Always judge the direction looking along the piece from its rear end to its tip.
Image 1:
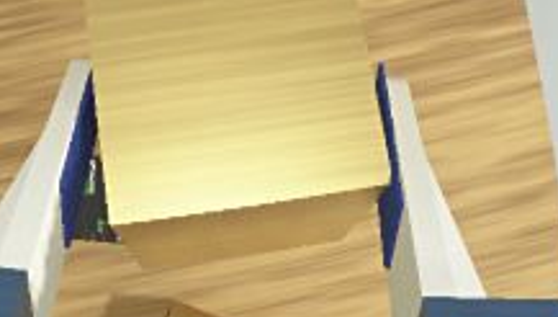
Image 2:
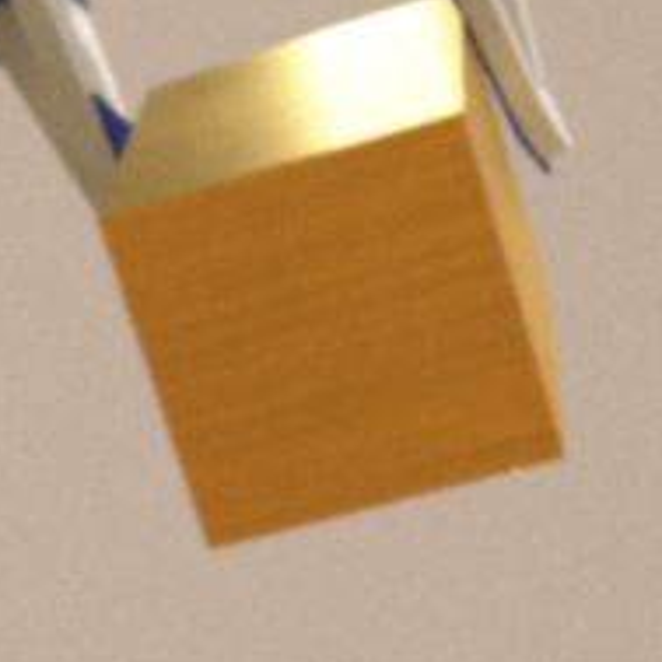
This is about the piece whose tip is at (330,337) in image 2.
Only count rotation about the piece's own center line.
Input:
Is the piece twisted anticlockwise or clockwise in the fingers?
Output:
Anticlockwise

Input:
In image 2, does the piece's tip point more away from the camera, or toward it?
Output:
Toward

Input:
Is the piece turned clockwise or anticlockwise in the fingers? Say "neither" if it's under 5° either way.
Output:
Anticlockwise
